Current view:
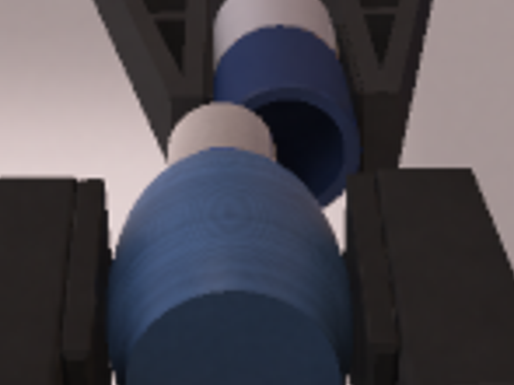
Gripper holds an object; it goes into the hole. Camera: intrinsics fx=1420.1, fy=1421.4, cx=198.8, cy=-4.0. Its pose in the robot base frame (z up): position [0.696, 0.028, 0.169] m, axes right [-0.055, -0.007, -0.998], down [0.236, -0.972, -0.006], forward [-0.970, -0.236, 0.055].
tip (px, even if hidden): (220, 150)
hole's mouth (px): (287, 152)
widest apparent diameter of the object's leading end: 100 px
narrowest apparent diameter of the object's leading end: 92 px
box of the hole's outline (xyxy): [230, 99, 344, 204]
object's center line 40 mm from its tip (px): (231, 356)
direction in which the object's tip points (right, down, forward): [-0.01, -0.30, 0.95]
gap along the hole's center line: 2.1 mm
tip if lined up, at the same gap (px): (288, 161)
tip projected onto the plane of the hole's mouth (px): (220, 142)

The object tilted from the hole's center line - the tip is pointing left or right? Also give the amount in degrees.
left, 1°

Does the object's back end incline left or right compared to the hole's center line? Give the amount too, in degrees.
right, 1°

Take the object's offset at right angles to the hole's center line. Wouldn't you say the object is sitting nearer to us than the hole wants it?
Yes

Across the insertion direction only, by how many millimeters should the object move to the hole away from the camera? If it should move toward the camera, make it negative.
+1.8 mm

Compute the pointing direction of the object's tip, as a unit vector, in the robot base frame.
[-1.00, 0.07, 0.06]

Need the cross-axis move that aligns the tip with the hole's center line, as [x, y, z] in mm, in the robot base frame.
[-0.4, -1.3, -7.1]

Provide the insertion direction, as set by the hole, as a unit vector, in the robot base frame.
[-1.00, 0.07, 0.05]

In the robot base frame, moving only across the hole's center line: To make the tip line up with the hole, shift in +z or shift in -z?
-z

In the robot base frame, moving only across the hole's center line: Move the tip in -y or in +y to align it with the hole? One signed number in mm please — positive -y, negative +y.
1.3
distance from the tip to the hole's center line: 7.3 mm
